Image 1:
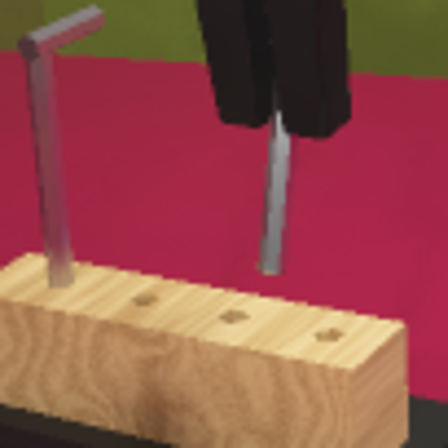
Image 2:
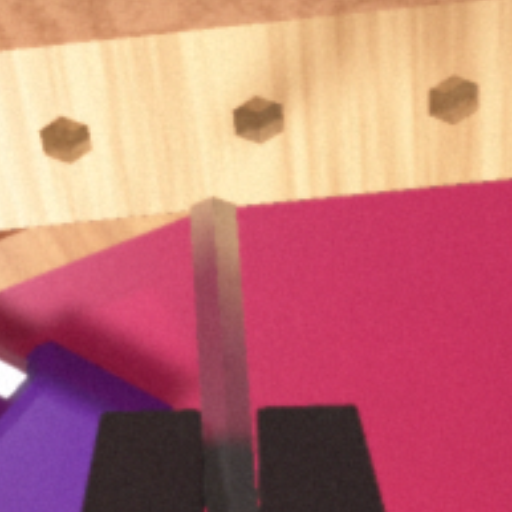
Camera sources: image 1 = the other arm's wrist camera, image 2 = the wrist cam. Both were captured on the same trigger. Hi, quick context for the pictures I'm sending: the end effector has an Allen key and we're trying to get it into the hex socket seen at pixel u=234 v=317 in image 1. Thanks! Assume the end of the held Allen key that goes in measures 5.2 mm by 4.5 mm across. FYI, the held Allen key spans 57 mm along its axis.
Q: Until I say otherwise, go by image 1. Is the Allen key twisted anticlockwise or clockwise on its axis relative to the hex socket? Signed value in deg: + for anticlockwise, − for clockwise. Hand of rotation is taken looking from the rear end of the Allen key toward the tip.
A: -4
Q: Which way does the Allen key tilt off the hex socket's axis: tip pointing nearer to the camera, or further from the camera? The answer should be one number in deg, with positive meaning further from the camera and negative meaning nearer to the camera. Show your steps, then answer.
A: If it were straight, the Allen key would be seen about 67° from end-on
It's seen about 81° from end-on
Its rear end leans 81 - 67 = 14° further from the camera, so its tip points nearer to the camera
=> -14
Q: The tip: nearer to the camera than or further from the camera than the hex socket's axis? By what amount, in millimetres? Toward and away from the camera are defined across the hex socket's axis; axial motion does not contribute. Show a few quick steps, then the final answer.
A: Image 1: tip at [271, 273], hex socket at [234, 317]
Image 2: tip at [212, 210], hex socket at [258, 120]
Let g be the gap along the axis, d the offset away from image 1's camera, and s the offset to the right in image 1
s ≈ 7.3 mm
In image 1 it looks 7.5 mm out along the axis: 0.91 g + 0.41 d = 7.5
In image 2 it looks -5.3 mm across the axis (right is positive): 0.53 d - 0.85 s = -5.3
Solving: g = 7.5 mm, d = 1.7 mm
=> 1.7 mm further
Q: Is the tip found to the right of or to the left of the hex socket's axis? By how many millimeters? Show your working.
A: Tip at [271, 273], hex socket at [234, 317]
Gap along the axis ≈ 7.5 mm
Pushed straight in, it lands at [273, 311]
Its miss has a component of 39.6 px to the right
Scale that way ≈ 5.45 px/mm
Offset = 39.6 / 5.45 = 7.3 mm
=> 7.3 mm right
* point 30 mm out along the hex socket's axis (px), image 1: [224, 161]
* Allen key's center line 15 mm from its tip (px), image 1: [278, 191]
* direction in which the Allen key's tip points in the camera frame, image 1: [-0.08, 0.99, 0.15]
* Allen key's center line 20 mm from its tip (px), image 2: [223, 378]
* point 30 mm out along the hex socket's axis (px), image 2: [274, 304]
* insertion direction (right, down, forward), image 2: [-0.03, -0.69, 0.73]
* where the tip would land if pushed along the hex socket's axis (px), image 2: [210, 168]
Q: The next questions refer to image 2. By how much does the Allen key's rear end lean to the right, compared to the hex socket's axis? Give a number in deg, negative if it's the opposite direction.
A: 1
